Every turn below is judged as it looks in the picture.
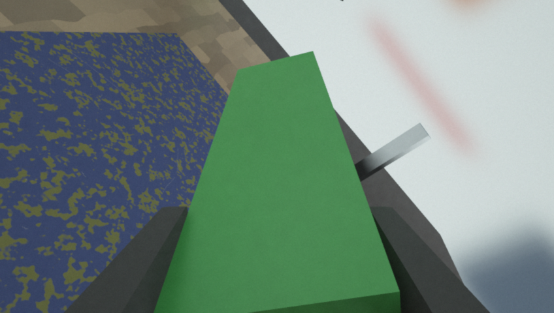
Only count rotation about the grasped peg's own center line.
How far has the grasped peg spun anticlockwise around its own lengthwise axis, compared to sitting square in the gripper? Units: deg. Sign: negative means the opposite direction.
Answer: +14

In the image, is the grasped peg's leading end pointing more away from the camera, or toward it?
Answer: Away
